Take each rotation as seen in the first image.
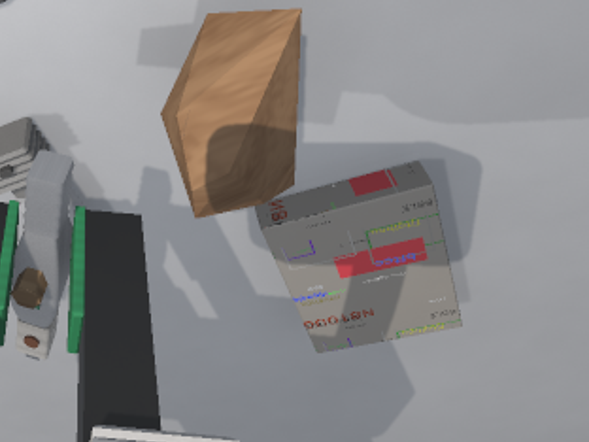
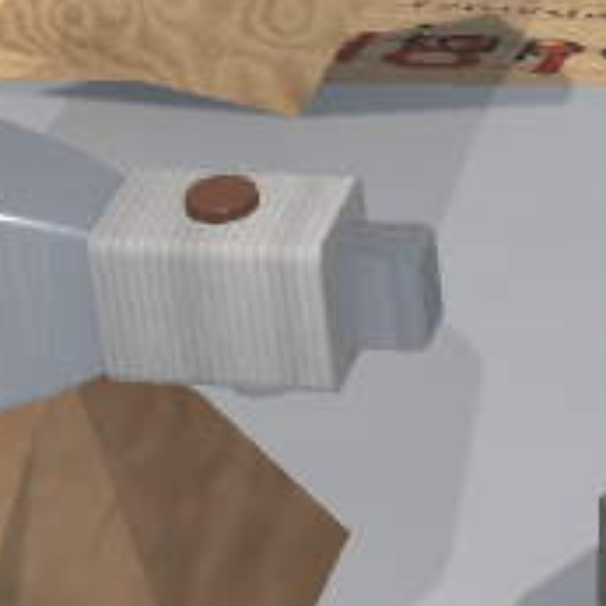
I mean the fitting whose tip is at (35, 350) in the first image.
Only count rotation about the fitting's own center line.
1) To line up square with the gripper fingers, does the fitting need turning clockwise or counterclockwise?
counterclockwise
